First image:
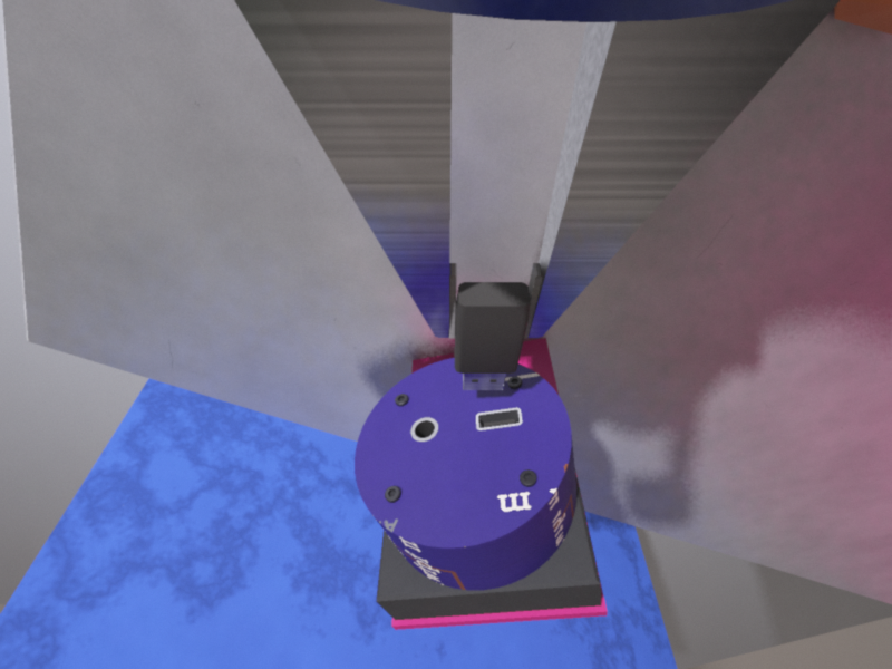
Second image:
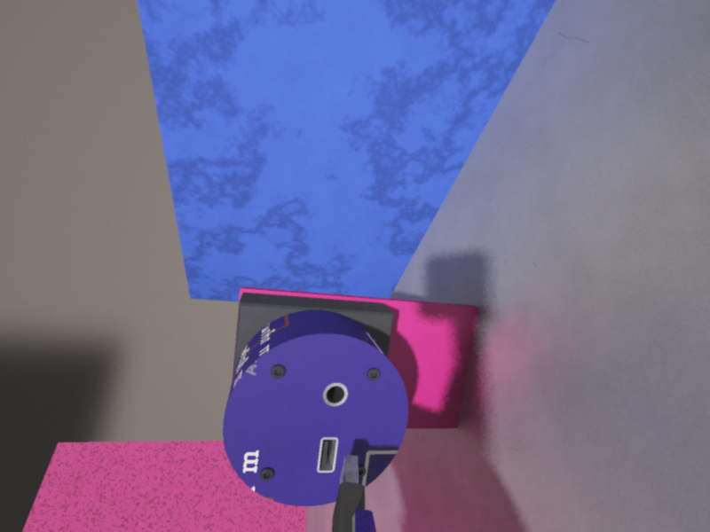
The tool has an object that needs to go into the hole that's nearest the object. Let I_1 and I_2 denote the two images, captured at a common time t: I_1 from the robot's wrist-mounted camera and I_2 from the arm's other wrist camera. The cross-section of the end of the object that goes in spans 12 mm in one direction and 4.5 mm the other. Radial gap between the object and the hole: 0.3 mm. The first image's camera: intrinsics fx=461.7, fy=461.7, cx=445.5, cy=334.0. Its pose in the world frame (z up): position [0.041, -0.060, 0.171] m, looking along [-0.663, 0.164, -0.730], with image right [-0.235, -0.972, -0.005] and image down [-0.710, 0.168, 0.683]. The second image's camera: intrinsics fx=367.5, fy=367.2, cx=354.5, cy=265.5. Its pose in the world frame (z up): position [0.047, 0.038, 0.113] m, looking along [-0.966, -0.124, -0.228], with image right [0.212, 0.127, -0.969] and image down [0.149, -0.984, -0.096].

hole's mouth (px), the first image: [498, 419]
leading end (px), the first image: [482, 384]
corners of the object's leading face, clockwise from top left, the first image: [462, 377], [501, 377], [503, 390], [462, 390]
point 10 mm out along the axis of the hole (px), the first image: [493, 398]
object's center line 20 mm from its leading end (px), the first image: [487, 346]
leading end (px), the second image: [349, 467]
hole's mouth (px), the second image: [327, 455]
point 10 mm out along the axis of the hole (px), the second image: [331, 473]
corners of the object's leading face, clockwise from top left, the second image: [345, 453], [358, 455], [352, 481], [339, 479]
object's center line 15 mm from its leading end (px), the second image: [348, 510]
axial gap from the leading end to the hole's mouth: 10.8 mm
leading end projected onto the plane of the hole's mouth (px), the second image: [343, 447]
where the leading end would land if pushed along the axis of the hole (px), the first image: [488, 405]
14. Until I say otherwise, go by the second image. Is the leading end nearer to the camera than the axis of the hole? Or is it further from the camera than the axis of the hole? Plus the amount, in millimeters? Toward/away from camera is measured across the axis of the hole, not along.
0.7 mm nearer
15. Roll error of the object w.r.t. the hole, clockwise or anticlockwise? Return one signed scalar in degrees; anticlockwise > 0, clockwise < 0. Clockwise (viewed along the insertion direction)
-1.0
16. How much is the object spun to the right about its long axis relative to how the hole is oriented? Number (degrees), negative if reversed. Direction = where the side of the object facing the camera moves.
1.0
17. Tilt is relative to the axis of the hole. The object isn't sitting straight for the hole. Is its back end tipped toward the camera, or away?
Away
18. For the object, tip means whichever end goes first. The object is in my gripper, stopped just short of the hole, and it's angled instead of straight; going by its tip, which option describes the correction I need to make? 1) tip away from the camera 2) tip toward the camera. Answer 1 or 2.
1
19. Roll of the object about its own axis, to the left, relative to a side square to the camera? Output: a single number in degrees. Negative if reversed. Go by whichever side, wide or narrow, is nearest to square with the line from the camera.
-8.6
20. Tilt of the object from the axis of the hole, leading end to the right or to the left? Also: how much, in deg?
14.3 degrees right
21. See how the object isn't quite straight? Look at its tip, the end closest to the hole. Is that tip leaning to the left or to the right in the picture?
Right
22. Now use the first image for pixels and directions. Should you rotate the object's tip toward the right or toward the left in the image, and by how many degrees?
Toward the right, 11.7°
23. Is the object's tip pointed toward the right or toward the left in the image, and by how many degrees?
Toward the left, 11.7°
